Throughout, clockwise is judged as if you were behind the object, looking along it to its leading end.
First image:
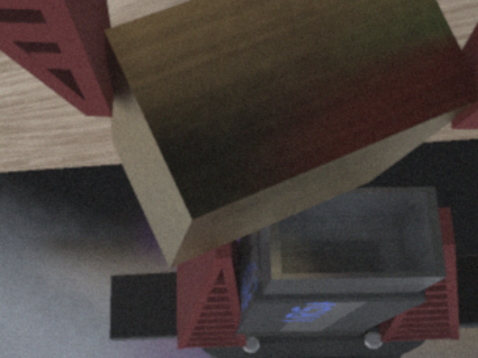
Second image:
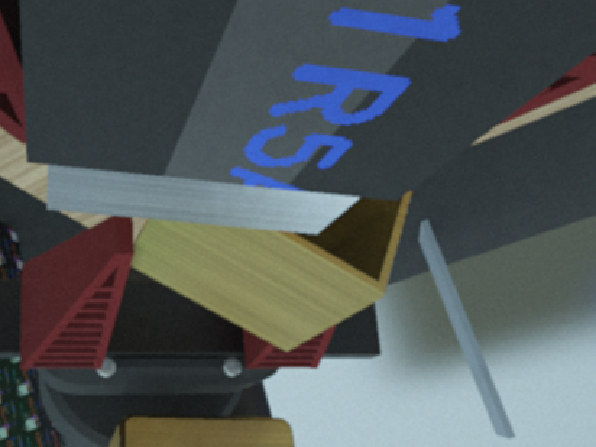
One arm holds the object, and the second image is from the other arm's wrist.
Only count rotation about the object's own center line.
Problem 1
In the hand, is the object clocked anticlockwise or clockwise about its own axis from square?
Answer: Anticlockwise
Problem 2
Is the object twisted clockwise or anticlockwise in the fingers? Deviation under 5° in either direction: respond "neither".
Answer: Anticlockwise
